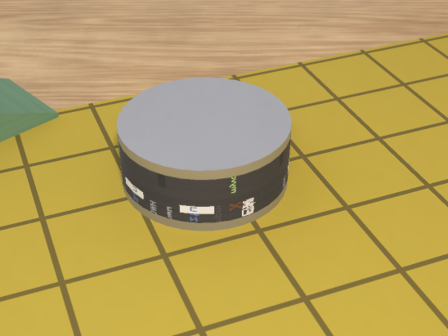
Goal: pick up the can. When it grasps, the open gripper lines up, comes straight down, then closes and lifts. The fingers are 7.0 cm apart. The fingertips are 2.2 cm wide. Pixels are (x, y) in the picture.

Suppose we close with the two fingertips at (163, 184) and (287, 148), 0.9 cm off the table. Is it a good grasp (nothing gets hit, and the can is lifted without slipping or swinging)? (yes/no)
no
